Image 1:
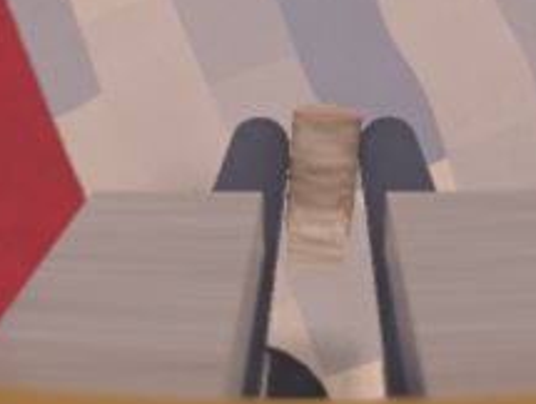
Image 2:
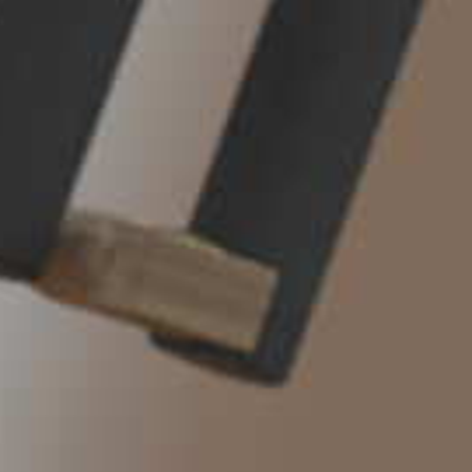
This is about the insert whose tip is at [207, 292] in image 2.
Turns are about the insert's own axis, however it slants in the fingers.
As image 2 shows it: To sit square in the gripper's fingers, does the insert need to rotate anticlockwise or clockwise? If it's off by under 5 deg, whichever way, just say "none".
none
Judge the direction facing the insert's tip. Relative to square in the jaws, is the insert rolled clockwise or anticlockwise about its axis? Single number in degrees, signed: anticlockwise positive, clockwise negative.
4
